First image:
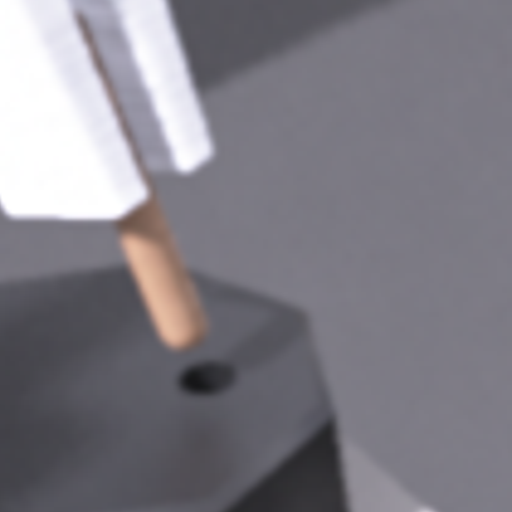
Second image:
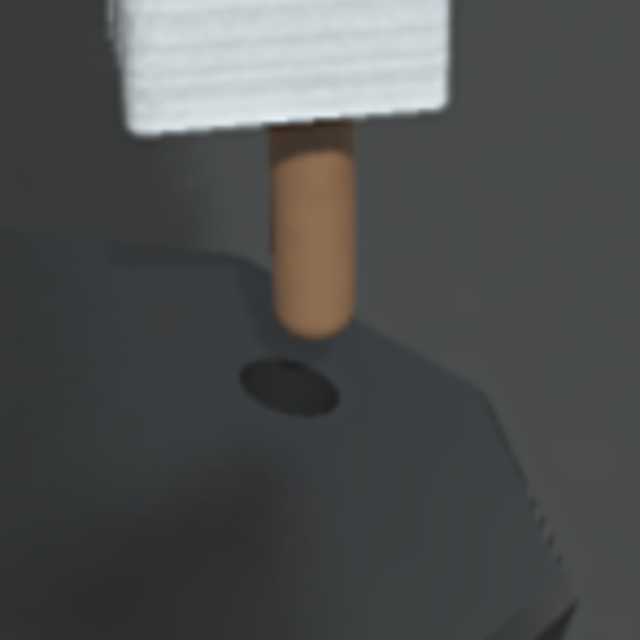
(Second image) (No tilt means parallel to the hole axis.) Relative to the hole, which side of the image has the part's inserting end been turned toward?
Right
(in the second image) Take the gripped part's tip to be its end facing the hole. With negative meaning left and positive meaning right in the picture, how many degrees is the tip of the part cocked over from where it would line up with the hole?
15°
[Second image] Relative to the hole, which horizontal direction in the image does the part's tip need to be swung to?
Left
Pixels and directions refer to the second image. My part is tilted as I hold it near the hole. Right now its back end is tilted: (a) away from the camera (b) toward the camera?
b
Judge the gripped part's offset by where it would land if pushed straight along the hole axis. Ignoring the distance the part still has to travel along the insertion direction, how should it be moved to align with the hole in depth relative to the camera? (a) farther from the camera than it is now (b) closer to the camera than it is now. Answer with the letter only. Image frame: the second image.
a
